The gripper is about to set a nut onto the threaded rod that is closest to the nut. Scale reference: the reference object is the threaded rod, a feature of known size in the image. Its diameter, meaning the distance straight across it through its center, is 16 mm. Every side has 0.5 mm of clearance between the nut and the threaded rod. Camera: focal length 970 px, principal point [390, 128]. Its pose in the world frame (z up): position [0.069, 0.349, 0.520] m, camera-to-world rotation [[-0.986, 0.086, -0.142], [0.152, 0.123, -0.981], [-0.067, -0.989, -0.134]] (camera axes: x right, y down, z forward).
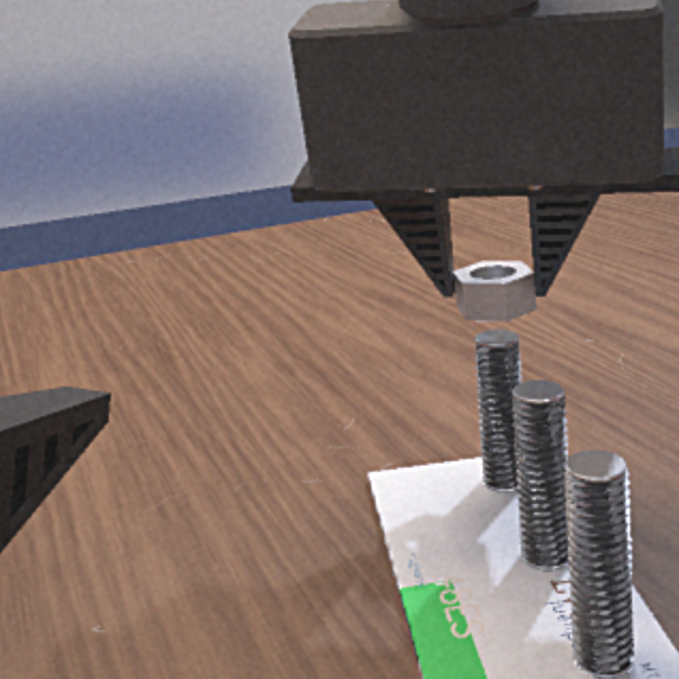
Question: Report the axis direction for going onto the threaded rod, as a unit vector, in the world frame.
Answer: [0.00, 0.00, -1.00]
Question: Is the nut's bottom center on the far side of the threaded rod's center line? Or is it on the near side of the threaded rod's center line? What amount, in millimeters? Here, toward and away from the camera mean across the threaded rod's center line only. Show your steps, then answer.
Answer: Bottom at [496, 309], threaded rod at [497, 336]
Gap along the axis ≈ 6.7 mm
Pushed straight on, it lands at [497, 327]
Its miss has a component of 9.3 px to the far side
Scale that way ≈ 0.99 px/mm
Offset = 9.3 / 0.99 = 9.4 mm
Answer: far side, 9.4 mm
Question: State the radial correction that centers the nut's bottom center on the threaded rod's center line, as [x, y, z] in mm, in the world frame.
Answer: [2.5, 9.1, 0.0]
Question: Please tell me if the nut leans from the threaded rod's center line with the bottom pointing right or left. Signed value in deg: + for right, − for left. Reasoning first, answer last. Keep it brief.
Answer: Bottom at [496, 309]
10 mm back along its center line: [493, 281]
If it were straight, that would be at [494, 281]
The difference has a component of 1.0 px left
At about 2.84 px/mm, that's 1.0 / 2.84 = 0.4 mm
Its rear end leans asin(0.4 / 10) = 2° that way, so its bottom points right
Answer: 2
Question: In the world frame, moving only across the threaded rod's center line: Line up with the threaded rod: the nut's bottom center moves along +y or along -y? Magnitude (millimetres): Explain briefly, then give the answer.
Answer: Move right ≈ -0.3 mm, along [-0.97, 0.24, 0.00]
Move to the far side ≈ -9.5 mm, along [-0.24, -0.97, 0.00]
y: -0.3 × 0.24 + -9.5 × -0.97 = 9.1 mm
Answer: +y, 9.1 mm
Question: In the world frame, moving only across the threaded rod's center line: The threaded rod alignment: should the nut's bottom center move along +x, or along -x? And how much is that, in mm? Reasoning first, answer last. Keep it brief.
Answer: Move right ≈ -0.3 mm, along [-0.97, 0.24, 0.00]
Move to the far side ≈ -9.5 mm, along [-0.24, -0.97, 0.00]
x: -0.3 × -0.97 + -9.5 × -0.24 = 2.6 mm
Answer: +x, 2.6 mm
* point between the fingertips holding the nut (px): [494, 291]
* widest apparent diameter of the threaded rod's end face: 42 px
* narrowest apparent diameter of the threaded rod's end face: 15 px
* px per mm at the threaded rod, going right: 2.9
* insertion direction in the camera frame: [0.07, 0.99, 0.13]
